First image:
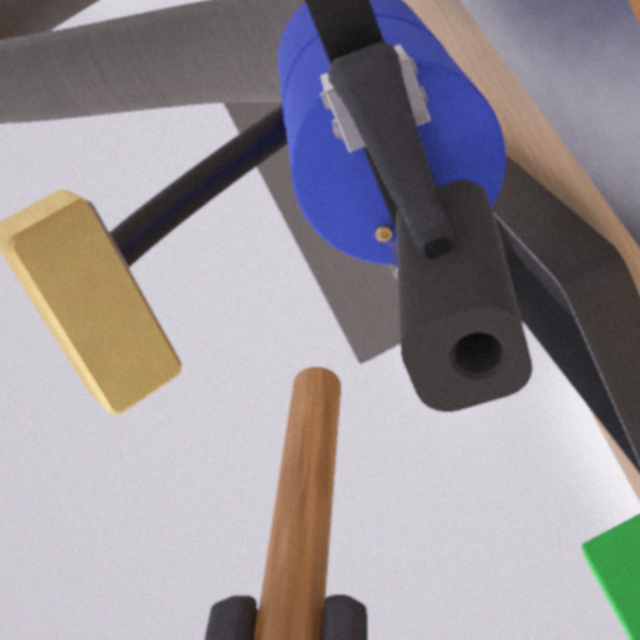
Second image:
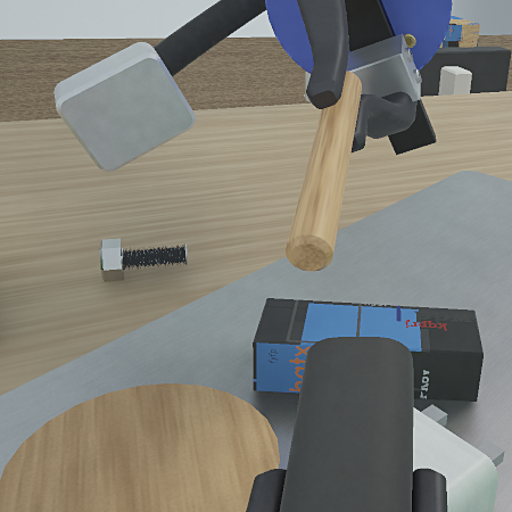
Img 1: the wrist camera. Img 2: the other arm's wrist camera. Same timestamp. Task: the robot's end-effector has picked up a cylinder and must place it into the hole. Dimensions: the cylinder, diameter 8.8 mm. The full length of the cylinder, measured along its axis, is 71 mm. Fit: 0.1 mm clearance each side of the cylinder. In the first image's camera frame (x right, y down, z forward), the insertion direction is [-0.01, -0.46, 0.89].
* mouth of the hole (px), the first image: (478, 355)
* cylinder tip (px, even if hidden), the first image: (317, 382)
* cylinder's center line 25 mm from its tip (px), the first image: (306, 478)
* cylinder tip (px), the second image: (308, 257)
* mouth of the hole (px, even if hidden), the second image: (358, 385)
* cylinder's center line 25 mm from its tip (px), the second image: (324, 181)
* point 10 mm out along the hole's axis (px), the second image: (362, 348)
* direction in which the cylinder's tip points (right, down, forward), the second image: [-0.01, 0.60, -0.80]
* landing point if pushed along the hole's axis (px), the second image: (304, 278)
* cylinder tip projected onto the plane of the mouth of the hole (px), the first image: (319, 364)

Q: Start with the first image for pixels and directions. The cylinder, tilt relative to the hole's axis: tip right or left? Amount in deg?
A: 0°

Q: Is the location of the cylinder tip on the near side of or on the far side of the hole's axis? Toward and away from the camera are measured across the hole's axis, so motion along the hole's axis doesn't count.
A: far side

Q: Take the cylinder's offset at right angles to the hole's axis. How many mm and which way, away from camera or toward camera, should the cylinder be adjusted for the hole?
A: 1.0 mm toward the camera.

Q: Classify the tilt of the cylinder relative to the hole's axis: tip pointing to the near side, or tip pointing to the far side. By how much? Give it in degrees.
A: 1° to the near side

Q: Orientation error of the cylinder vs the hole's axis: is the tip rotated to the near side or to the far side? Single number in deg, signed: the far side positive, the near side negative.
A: -1

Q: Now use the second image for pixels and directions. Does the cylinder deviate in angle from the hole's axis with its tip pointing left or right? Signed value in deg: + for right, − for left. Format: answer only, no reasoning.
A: -1

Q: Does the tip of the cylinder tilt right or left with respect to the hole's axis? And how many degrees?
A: 1° left

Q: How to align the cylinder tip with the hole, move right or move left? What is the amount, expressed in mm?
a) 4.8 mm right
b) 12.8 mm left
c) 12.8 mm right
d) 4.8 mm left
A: c

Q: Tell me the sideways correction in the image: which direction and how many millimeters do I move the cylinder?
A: Right, 12.8 mm
